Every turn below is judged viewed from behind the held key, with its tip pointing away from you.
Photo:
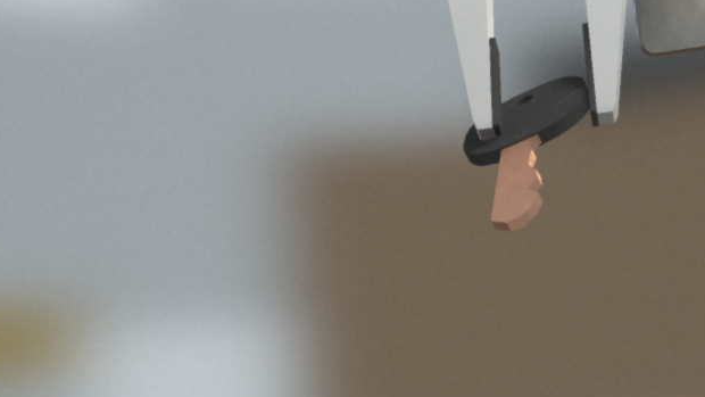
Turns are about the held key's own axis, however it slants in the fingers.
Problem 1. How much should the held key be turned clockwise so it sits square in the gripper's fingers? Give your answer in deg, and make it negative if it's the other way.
-17
